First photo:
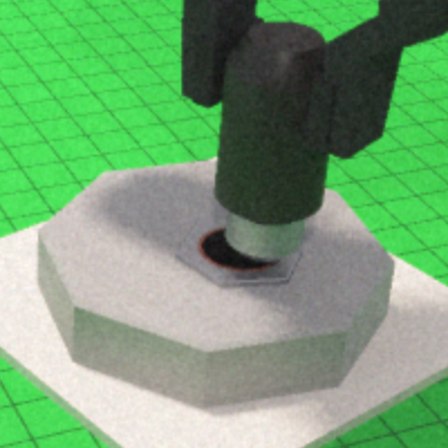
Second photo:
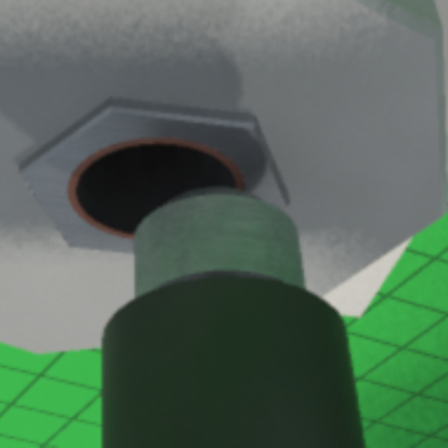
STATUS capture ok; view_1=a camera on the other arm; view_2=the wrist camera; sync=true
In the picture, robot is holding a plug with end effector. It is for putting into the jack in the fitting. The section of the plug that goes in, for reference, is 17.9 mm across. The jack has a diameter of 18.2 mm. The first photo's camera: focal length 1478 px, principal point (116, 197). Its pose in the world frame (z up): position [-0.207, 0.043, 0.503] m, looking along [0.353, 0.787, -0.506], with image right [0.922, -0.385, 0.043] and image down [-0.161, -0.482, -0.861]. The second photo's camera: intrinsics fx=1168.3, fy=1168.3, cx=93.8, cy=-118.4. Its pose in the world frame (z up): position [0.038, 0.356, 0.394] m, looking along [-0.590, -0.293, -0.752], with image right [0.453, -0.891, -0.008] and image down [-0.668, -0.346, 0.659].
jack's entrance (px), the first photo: (240, 248)
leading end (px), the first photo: (262, 247)
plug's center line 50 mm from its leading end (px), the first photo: (284, 50)
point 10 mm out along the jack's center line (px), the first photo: (244, 212)
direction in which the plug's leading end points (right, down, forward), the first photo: [-0.04, 0.86, 0.51]
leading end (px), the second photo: (214, 220)
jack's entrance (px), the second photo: (156, 191)
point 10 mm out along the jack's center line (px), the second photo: (159, 272)
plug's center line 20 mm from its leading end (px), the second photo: (228, 399)
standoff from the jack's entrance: 3.4 mm
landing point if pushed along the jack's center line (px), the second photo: (212, 193)
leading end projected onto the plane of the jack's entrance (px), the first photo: (261, 259)

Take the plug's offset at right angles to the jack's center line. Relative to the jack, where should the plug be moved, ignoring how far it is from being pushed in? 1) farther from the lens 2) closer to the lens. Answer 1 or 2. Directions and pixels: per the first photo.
1
